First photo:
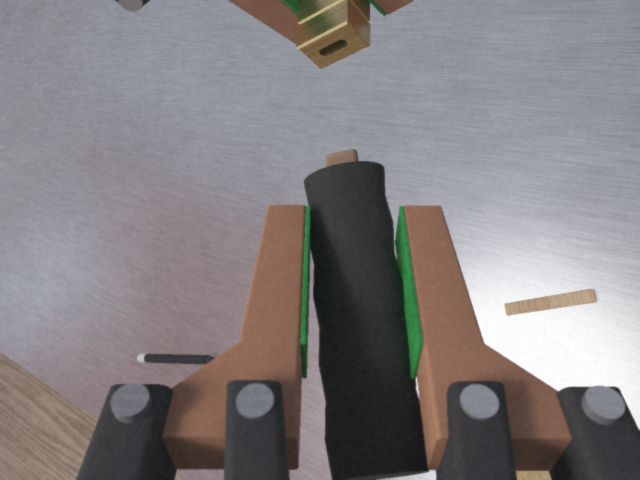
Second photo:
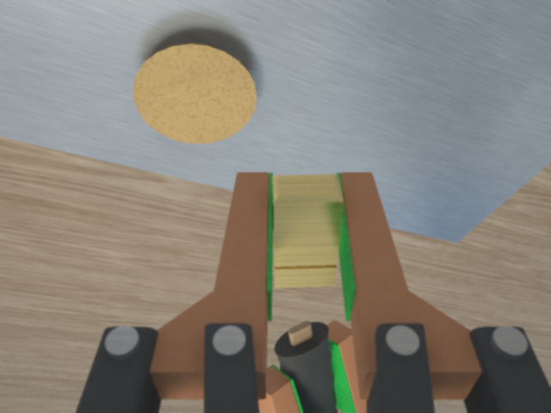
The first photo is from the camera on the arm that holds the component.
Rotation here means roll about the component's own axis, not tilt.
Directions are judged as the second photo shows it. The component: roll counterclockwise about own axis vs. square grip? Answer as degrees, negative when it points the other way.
-13
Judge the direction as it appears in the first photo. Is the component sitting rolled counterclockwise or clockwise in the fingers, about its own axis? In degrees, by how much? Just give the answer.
13° counterclockwise
